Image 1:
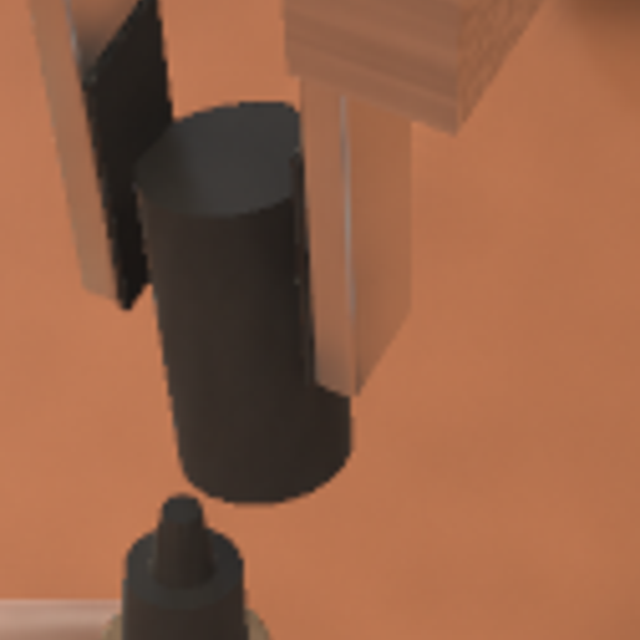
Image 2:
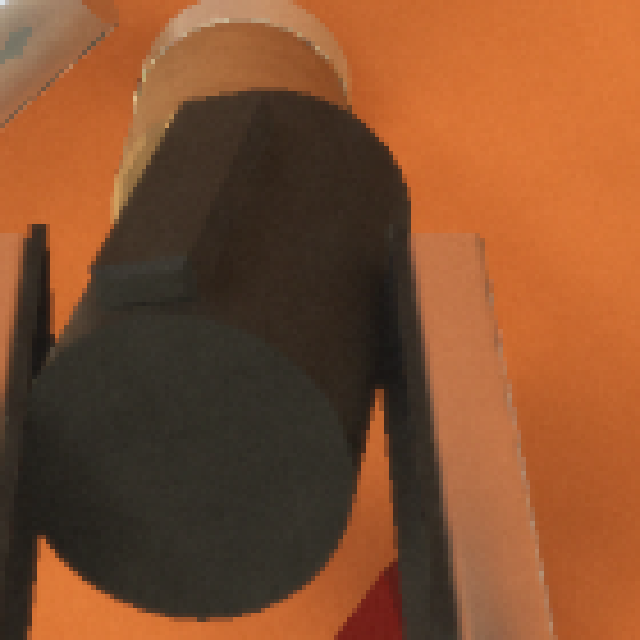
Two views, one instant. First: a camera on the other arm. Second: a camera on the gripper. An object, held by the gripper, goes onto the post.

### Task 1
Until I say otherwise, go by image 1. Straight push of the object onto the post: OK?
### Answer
No. Swing the object's back end 6° to the right and 3° toward the viewer, pivoting on its leading end. Shift the object 8 mm to the left and 6 mm toward the viewer. Then push it straight on.

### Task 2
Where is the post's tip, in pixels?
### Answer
(181, 508)

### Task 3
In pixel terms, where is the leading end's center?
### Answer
(266, 449)

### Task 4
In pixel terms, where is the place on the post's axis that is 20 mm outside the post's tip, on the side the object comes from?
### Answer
(178, 348)

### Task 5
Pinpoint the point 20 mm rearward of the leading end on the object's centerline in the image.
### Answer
(245, 280)

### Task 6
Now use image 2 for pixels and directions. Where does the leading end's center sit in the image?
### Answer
(279, 213)

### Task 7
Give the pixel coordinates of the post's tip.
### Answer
(217, 332)

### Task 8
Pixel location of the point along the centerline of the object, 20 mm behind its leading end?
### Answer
(226, 353)

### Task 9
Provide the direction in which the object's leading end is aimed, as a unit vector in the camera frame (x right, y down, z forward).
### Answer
[0.18, -0.32, 0.93]

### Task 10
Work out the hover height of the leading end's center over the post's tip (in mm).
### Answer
2

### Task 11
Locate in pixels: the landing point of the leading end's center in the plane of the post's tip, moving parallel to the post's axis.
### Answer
(280, 203)

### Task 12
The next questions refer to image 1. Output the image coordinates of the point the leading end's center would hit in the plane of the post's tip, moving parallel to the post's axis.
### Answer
(266, 462)

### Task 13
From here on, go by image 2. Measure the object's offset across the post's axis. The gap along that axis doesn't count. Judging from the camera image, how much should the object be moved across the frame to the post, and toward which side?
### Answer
3 mm toward the left

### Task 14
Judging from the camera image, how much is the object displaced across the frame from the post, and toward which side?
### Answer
3 mm toward the right
